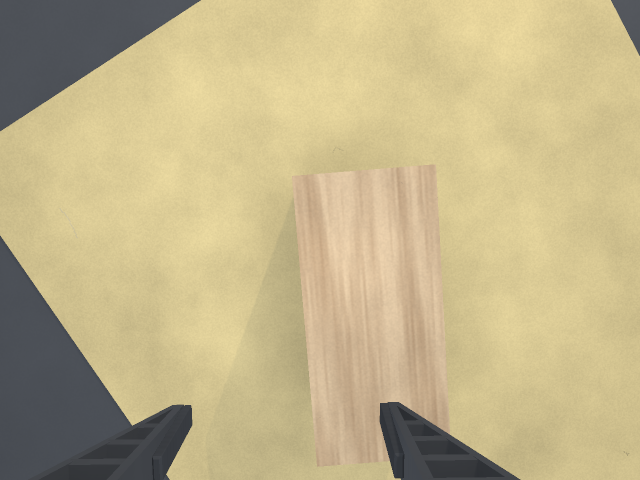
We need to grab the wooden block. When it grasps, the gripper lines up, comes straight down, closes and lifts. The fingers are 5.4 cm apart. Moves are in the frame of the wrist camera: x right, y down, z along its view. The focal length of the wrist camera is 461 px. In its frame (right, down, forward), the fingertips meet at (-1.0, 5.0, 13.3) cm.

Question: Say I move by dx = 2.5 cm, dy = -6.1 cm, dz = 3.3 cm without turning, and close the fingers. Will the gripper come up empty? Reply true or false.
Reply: false

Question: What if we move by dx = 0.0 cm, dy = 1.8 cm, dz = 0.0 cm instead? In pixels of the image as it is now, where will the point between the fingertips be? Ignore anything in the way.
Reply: (286, 477)

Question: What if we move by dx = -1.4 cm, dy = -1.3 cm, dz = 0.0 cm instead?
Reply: (236, 366)
